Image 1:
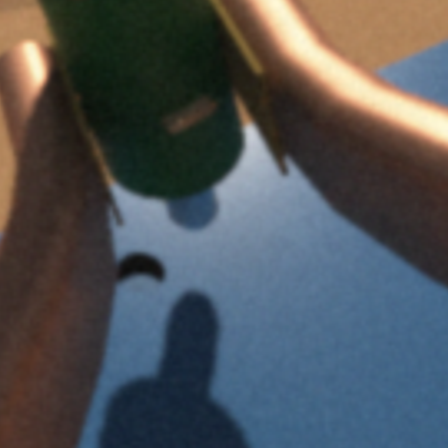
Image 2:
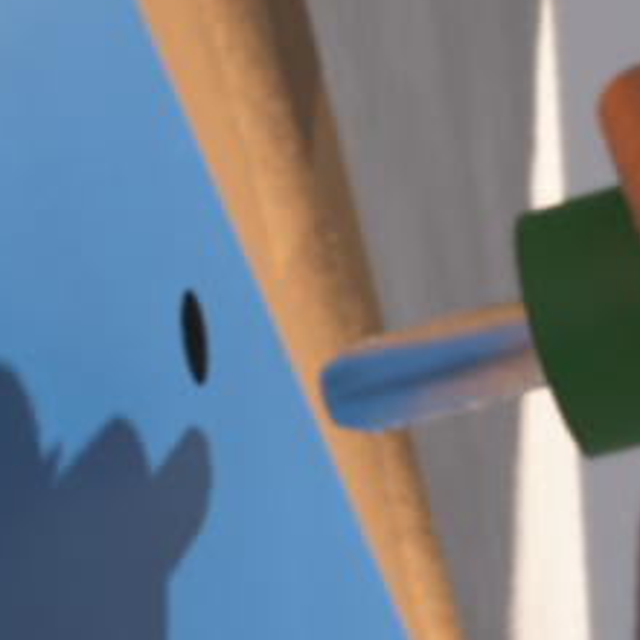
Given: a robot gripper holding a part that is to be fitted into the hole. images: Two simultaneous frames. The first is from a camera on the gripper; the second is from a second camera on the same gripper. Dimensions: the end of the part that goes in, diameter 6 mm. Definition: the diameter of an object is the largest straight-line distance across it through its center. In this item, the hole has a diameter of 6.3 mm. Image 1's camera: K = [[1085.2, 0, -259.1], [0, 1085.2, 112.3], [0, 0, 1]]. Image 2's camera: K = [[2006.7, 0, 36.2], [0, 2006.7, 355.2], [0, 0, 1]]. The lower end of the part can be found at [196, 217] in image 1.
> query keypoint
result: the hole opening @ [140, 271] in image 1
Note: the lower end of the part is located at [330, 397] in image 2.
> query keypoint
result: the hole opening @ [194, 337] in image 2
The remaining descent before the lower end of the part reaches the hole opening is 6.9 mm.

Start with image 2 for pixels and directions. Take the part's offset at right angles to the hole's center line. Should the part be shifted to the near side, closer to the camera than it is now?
Yes
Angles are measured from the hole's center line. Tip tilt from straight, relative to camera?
6° away from the camera.
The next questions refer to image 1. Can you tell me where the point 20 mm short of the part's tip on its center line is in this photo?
[163, 118]
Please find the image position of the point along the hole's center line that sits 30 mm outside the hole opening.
[130, 118]
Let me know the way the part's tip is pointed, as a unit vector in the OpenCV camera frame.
[0.45, 0.63, 0.63]
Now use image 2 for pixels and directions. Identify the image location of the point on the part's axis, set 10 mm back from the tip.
[479, 357]
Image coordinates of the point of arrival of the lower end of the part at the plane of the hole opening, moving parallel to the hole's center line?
[227, 409]
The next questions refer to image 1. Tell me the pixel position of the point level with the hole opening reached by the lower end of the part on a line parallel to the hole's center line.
[196, 249]
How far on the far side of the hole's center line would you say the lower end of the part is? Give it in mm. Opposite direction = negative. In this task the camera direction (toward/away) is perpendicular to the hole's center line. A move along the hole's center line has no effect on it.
3.6
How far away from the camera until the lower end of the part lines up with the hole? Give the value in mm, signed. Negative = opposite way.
-3.6
